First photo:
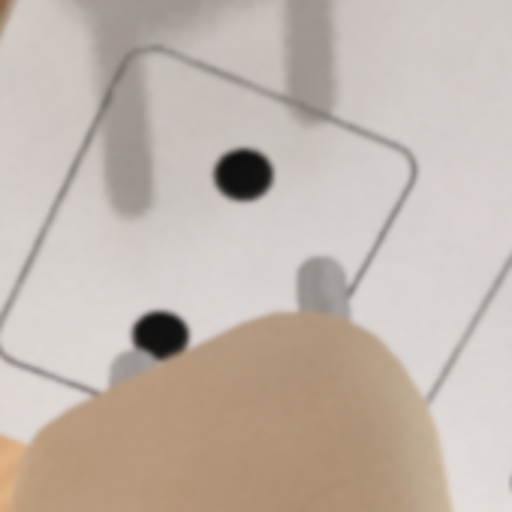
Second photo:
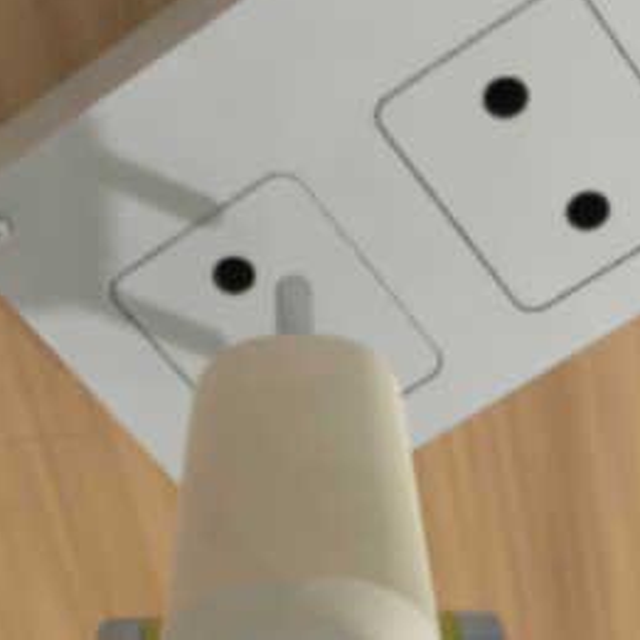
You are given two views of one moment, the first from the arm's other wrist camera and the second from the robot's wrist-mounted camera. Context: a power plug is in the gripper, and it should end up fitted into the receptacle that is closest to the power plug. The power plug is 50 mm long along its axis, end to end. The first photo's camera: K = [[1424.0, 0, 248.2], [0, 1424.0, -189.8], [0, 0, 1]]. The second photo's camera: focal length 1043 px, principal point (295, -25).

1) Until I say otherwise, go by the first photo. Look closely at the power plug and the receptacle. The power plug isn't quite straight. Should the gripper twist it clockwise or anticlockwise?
anticlockwise

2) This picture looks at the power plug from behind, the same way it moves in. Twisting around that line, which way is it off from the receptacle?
Clockwise.

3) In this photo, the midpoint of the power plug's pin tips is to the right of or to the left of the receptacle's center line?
Right

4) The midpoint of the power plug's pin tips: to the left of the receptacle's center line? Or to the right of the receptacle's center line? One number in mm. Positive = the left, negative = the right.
-2.5
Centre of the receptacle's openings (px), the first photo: (201, 256)
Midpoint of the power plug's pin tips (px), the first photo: (226, 320)
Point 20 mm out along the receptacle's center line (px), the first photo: (195, 401)
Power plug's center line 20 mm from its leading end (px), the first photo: (225, 487)
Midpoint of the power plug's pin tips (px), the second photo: (295, 356)
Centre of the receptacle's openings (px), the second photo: (278, 327)
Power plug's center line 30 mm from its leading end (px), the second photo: (298, 559)
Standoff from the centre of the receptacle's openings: 8.1 mm
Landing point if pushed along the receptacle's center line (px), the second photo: (294, 316)
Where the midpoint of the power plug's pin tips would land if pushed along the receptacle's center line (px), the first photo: (227, 266)

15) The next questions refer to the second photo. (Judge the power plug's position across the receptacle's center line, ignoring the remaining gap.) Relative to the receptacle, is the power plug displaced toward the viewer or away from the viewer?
Toward the viewer

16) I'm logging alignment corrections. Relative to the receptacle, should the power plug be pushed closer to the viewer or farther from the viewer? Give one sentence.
It should be pushed farther from the viewer.
